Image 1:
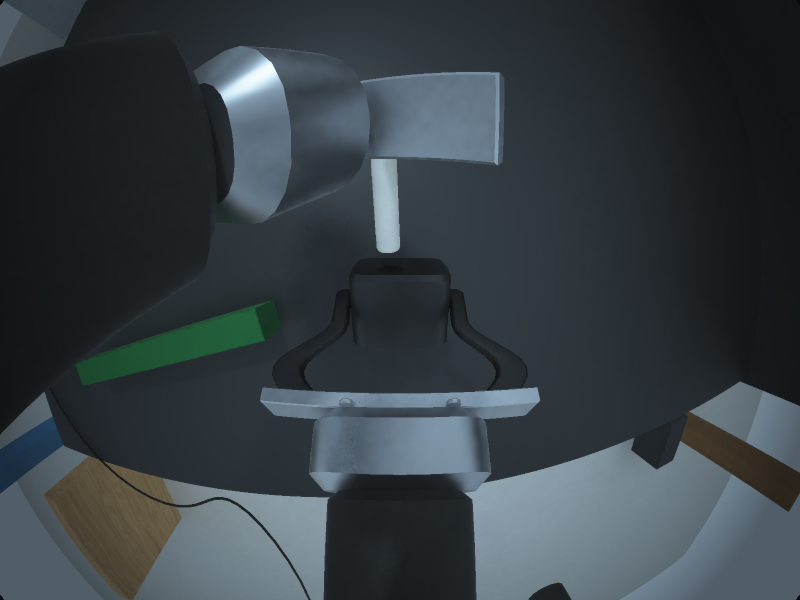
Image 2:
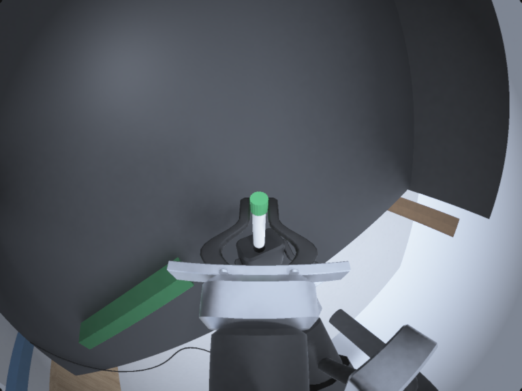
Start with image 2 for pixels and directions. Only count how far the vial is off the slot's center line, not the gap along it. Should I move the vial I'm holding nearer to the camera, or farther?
I should move it farther.
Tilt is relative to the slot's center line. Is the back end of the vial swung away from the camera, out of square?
No
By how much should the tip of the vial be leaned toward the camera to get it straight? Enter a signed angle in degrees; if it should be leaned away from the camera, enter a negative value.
8°
